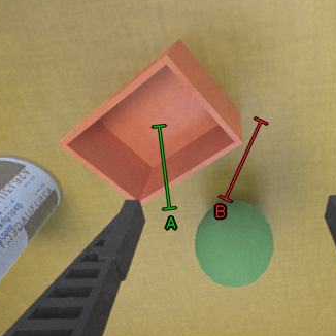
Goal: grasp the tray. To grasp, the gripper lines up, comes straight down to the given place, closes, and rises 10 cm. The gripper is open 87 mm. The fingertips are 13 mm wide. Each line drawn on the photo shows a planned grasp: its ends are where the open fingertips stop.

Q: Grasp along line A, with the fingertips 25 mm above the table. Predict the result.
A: It's held firmly, and lifts cleanly.
